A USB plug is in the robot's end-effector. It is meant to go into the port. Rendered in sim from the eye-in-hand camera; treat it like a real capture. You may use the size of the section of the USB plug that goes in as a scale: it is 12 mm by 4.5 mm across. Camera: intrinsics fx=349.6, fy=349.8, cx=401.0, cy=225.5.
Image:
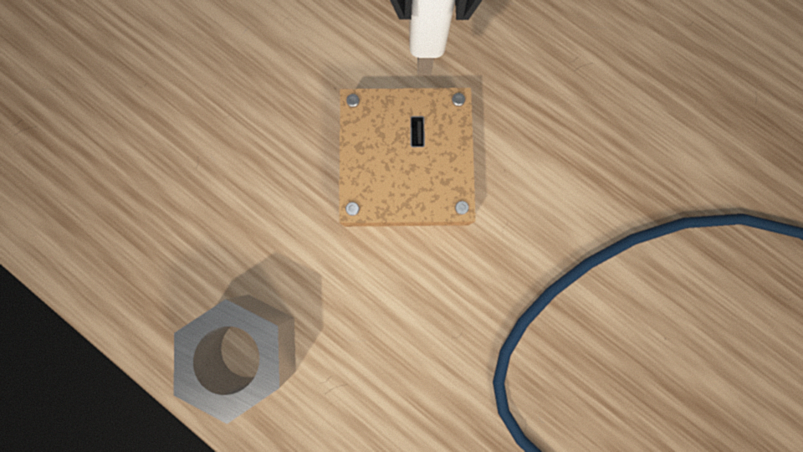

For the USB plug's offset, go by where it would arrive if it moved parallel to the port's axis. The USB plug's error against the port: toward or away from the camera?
Away

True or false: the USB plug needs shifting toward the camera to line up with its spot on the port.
True

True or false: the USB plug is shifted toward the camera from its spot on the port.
False
